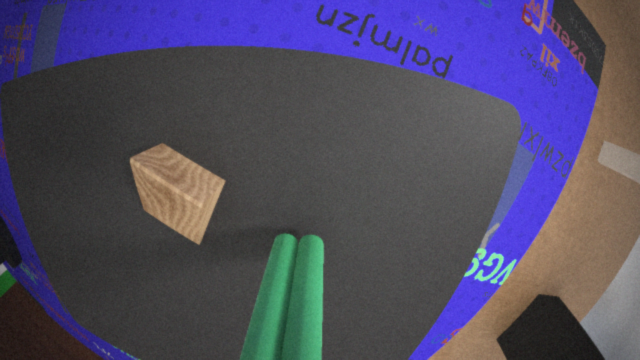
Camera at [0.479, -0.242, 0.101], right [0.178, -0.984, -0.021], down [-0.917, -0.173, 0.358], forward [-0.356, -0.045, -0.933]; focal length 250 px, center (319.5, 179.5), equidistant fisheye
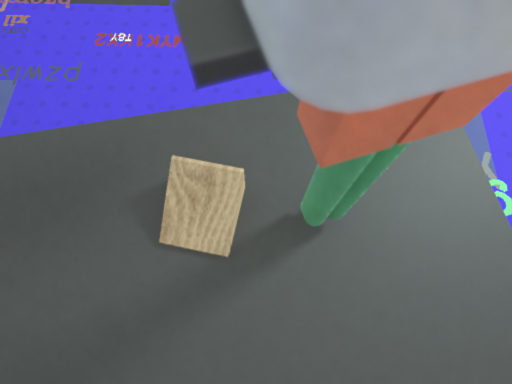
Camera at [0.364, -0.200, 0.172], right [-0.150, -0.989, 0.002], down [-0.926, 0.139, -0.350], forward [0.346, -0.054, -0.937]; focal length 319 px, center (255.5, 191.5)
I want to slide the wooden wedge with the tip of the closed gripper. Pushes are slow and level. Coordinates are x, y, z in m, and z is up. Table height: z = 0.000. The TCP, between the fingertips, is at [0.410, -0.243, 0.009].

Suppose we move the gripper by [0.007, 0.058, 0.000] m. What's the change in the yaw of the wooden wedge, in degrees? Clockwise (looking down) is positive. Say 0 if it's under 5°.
19

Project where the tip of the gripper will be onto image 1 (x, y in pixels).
[182, 209]

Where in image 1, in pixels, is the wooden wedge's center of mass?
[175, 194]

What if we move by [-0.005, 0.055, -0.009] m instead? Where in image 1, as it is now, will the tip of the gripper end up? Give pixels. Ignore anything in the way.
[196, 223]
